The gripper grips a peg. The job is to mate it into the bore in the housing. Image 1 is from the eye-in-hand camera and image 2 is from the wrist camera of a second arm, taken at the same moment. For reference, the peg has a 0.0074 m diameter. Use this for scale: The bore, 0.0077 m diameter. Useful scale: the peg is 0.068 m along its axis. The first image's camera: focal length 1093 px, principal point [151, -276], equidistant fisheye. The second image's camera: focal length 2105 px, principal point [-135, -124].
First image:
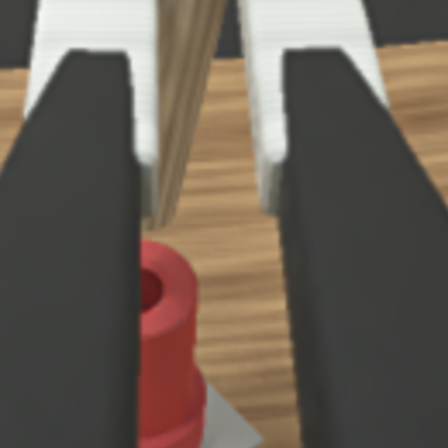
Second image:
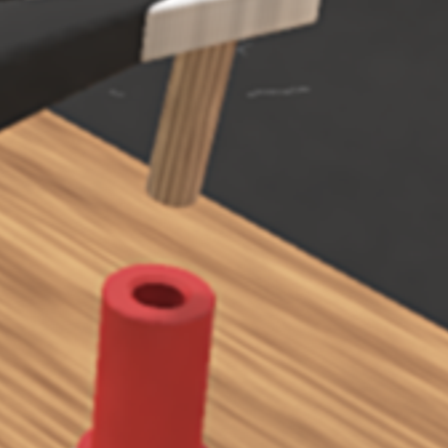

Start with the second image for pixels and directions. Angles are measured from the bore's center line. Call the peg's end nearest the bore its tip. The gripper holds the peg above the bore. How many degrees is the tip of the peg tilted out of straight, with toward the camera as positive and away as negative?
-5°

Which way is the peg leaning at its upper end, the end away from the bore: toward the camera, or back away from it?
Toward the camera

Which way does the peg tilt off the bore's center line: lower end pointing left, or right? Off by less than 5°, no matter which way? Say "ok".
left

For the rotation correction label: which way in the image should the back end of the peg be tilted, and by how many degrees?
Left, 7°
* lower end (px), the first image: [143, 206]
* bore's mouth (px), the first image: [133, 285]
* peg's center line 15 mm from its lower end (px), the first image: [163, 115]
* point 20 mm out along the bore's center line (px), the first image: [131, 185]
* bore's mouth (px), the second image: [159, 291]
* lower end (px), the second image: [171, 192]
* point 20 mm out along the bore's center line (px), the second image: [169, 166]
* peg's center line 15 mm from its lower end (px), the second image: [193, 100]
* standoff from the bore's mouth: 17 mm
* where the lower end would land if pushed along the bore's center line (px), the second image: [162, 296]
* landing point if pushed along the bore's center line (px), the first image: [143, 288]
